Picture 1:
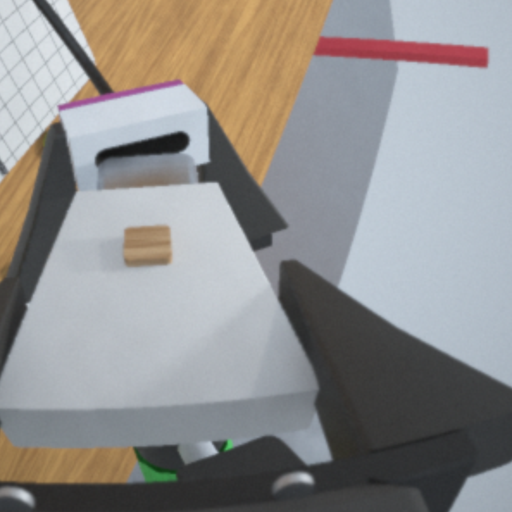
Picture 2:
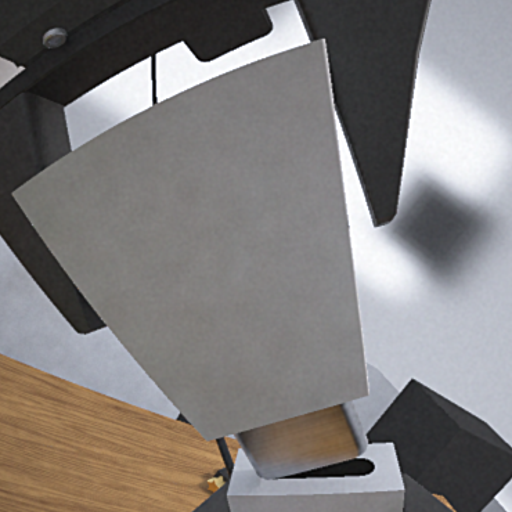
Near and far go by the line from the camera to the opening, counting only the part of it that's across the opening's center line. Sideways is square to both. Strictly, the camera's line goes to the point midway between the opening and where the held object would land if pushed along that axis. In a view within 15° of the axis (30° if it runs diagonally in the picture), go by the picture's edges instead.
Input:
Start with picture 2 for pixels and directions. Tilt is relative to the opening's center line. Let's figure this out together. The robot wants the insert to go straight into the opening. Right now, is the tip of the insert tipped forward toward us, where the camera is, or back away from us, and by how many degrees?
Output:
Back away from us, 4 degrees.
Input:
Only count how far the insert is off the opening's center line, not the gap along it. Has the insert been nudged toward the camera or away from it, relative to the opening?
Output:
Toward it
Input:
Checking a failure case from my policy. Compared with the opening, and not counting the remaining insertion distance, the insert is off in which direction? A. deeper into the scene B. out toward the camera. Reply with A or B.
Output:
B
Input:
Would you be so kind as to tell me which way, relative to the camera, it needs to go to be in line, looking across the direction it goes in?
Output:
Away from the camera
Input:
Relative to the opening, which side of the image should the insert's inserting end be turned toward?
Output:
Left
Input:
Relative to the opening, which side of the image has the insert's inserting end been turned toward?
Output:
Right
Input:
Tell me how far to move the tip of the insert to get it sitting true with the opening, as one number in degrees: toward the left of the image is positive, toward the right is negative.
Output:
17°
